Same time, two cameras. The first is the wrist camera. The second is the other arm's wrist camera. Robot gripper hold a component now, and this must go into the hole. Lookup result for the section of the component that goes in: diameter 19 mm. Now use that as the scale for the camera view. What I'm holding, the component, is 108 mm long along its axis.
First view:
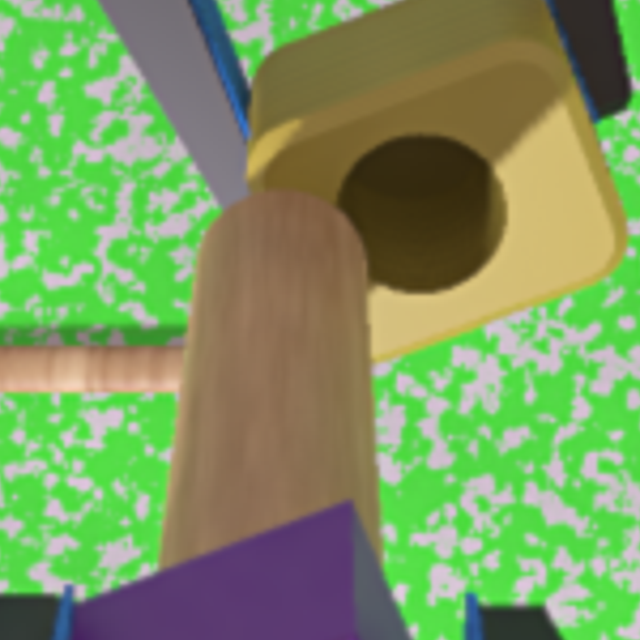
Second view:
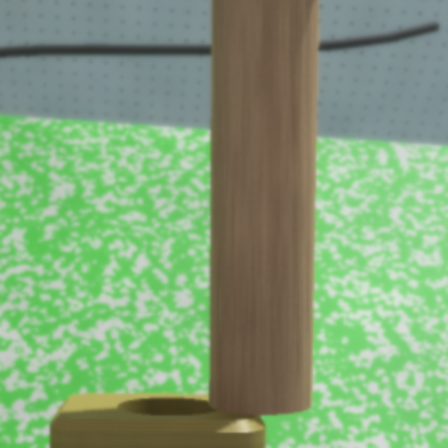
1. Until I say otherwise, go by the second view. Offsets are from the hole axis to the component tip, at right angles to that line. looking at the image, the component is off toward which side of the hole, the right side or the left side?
the right side
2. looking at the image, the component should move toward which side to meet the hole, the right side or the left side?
the left side
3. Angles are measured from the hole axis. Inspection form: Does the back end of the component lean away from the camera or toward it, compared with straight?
The back end leans 2° toward the camera.
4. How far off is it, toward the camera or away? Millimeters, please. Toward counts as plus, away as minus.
-1.1 mm
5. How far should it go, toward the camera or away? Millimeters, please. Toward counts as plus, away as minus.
+1.1 mm
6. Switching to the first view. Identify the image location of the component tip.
(281, 270)
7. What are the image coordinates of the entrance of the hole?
(421, 215)
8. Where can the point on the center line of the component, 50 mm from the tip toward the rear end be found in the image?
(274, 465)
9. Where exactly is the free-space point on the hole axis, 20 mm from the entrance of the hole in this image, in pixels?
(430, 285)
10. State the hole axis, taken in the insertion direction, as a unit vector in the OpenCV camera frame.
[-0.05, -0.32, 0.95]
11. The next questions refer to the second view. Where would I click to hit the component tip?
(260, 404)
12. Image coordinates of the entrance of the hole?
(169, 406)
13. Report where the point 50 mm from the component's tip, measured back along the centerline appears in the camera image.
(263, 130)
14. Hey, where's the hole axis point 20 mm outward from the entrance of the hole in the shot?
(170, 297)
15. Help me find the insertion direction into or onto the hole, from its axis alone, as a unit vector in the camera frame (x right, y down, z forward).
[-0.01, 1.00, 0.07]
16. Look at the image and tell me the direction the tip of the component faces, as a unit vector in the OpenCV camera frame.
[0.00, 0.99, 0.10]
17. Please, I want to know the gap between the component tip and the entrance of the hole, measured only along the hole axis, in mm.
0.4 mm
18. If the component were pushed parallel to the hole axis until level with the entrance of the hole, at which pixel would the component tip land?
(260, 406)
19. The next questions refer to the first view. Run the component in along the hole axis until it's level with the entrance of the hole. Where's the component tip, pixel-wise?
(281, 268)
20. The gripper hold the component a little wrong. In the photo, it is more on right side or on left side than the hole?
Left side
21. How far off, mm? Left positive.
15.8 mm
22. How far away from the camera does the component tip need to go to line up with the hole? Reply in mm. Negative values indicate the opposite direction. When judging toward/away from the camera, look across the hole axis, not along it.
-5.6
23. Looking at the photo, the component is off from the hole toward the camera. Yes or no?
No
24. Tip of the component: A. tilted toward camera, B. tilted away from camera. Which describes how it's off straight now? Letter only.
B
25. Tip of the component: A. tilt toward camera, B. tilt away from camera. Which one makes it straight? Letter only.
A
